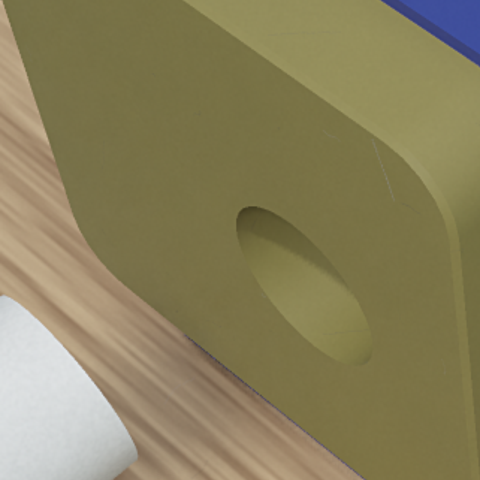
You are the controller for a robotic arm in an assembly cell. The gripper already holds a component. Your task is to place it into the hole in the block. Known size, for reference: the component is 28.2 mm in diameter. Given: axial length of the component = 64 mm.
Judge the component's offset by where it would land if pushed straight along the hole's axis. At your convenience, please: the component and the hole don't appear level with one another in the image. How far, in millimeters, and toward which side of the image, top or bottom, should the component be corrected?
Toward the bottom, 10.3 mm
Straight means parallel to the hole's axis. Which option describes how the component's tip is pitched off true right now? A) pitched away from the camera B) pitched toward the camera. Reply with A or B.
B
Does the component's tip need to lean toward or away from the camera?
It needs to lean away from the camera.
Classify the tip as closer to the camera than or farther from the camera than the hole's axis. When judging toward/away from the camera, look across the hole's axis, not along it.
closer
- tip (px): [69, 379]
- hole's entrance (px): [303, 287]
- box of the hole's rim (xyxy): [236, 206, 372, 365]
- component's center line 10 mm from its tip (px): [9, 425]
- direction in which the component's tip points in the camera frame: [0.72, -0.63, 0.31]
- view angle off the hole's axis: 69°
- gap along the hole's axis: 39.3 mm
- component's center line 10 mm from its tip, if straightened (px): [10, 424]
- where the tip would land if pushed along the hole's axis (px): [282, 212]
